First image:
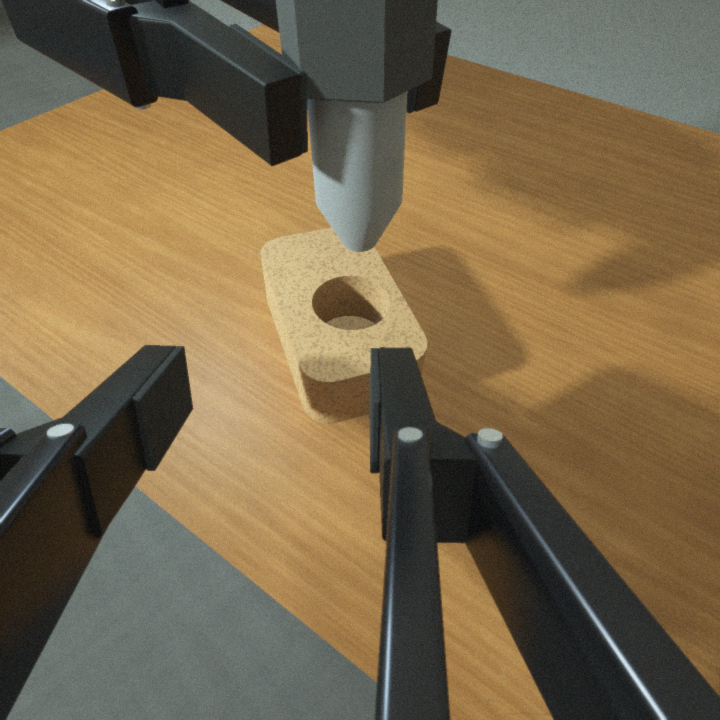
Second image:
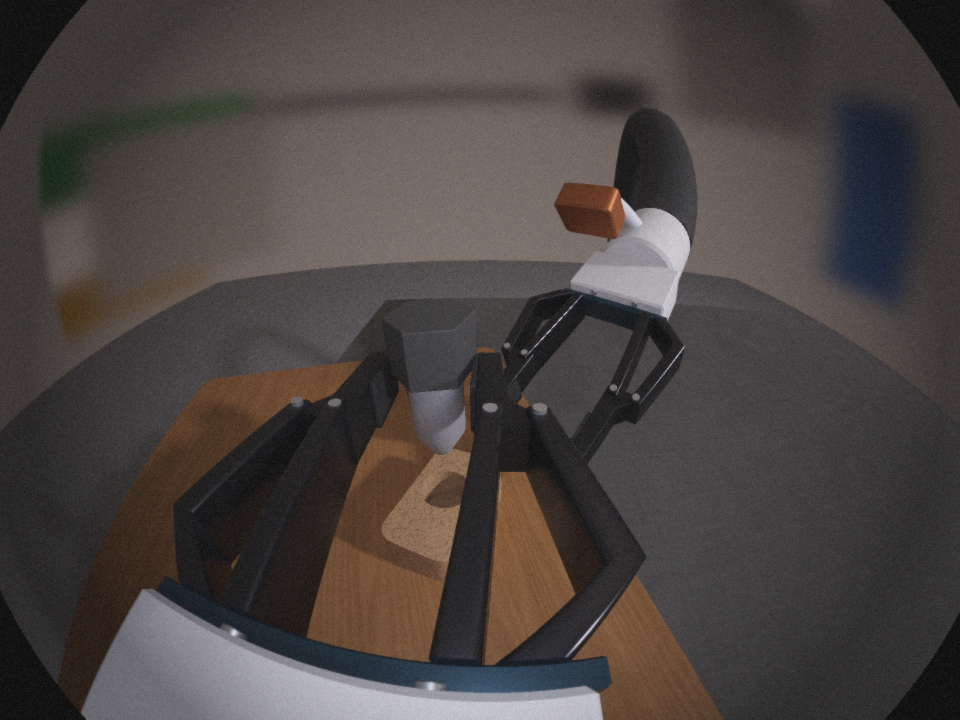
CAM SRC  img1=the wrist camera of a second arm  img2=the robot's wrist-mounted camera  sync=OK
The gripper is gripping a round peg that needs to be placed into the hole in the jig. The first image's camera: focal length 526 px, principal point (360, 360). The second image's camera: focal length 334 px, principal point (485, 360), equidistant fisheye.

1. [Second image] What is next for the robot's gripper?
Tilt the round peg's rear end 4 degrees away from the camera, pivoting on its bottom. Shift the round peg 4 mm towards the camera. Then guide it straight in.

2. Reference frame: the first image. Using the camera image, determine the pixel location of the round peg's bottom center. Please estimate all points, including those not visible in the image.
(360, 242)

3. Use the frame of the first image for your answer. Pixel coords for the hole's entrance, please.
(350, 301)

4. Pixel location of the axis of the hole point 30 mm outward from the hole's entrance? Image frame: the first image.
(352, 235)

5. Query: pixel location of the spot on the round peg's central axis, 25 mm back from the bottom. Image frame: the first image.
(358, 169)

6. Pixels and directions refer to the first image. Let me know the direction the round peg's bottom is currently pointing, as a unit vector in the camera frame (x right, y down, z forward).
[0.02, 0.69, 0.73]

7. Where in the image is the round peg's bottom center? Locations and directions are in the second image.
(442, 447)

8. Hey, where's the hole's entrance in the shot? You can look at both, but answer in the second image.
(445, 488)

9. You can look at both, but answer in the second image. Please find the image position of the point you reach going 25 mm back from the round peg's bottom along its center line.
(437, 412)

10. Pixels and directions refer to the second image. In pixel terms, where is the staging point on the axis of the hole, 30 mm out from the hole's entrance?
(441, 451)

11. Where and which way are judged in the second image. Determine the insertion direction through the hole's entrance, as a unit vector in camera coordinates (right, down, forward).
[0.00, 0.89, 0.46]

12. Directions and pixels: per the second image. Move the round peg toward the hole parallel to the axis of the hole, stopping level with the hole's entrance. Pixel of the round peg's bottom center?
(446, 484)

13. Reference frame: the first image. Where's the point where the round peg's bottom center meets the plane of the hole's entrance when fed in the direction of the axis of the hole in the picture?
(357, 307)
